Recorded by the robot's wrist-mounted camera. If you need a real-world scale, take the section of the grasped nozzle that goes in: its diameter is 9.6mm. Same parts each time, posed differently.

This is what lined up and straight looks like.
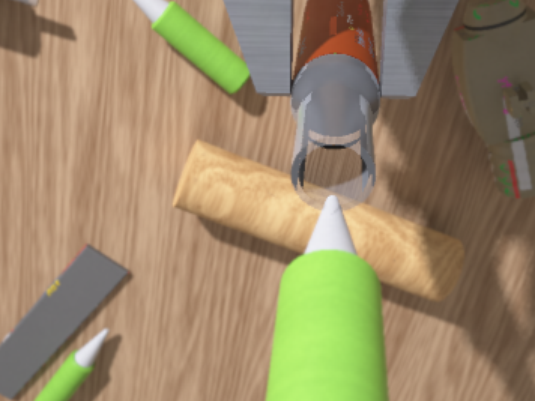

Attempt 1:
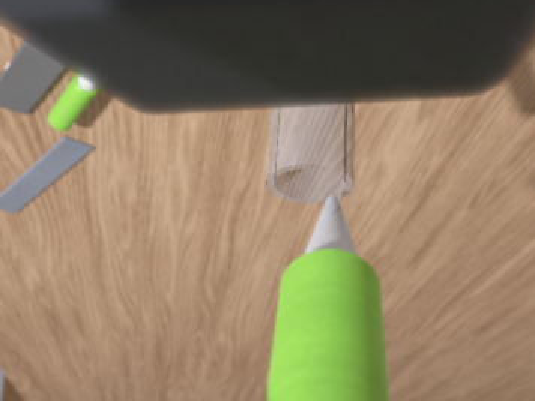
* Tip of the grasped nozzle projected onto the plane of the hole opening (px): (333, 180)
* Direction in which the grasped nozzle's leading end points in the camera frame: [0.09, -0.51, 0.86]

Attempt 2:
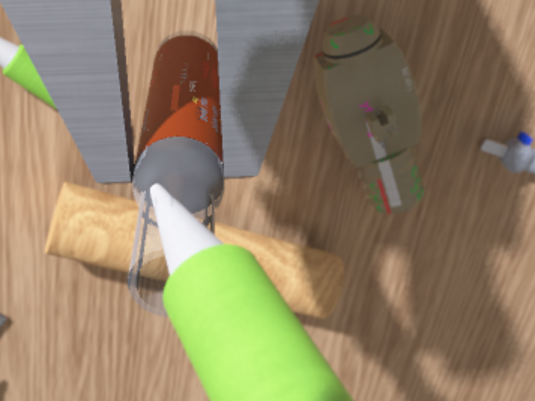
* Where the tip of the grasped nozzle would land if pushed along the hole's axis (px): (156, 187)
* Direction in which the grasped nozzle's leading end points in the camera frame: [-0.42, -0.54, 0.73]

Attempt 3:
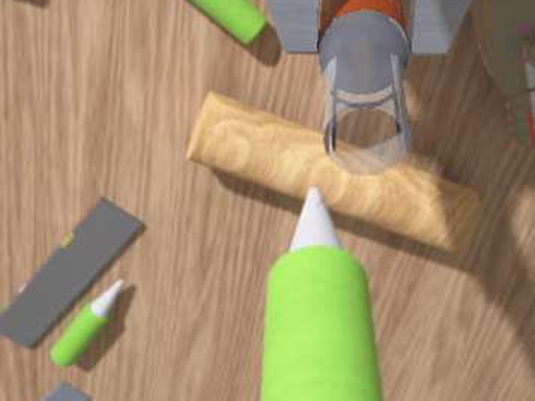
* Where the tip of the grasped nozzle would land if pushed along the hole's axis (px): (316, 158)
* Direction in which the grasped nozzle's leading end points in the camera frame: [0.04, -0.53, 0.85]

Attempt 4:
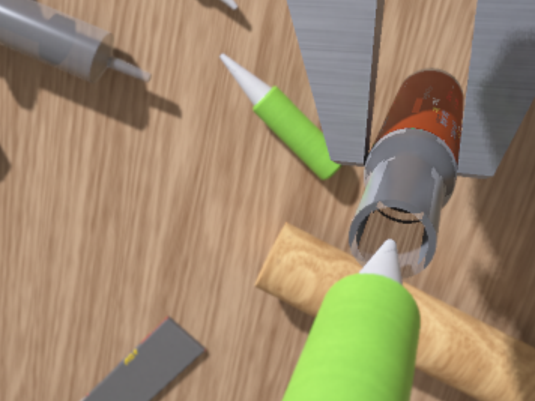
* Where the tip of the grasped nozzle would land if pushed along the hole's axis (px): (391, 239)
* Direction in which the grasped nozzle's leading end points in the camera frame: [0.27, -0.36, 0.89]

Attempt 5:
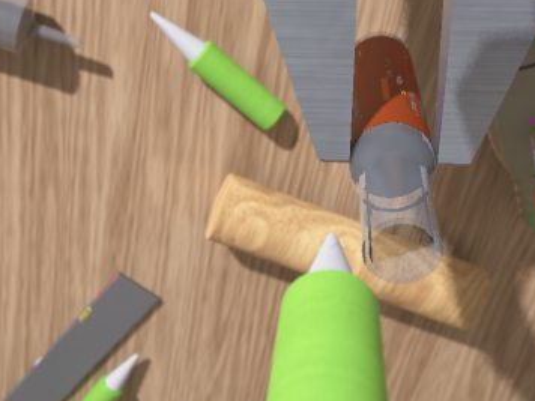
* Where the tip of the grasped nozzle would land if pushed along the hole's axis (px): (332, 209)
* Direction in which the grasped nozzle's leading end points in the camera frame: [0.10, -0.38, 0.92]

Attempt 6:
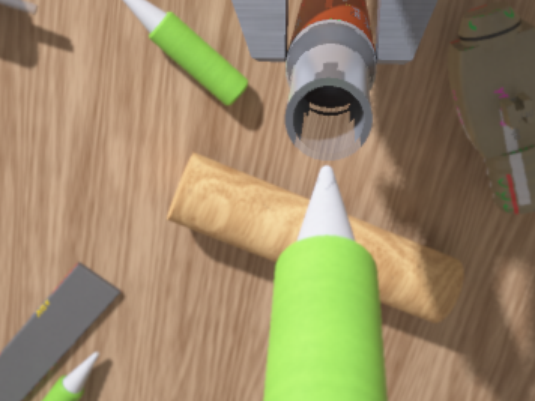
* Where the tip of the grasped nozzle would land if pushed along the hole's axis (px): (327, 148)
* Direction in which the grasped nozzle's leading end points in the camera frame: [0.07, -0.60, 0.80]

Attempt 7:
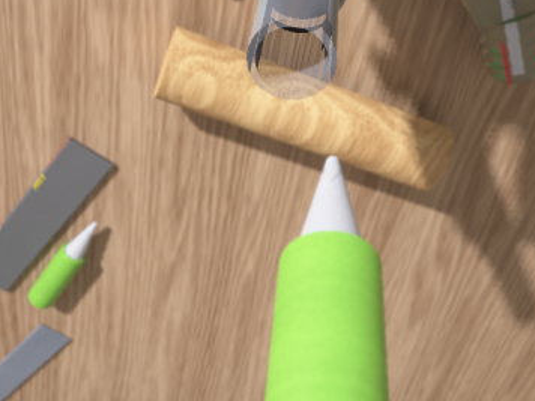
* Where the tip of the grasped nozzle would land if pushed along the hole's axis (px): (334, 117)
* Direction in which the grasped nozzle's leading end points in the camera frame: [0.09, -0.63, 0.77]
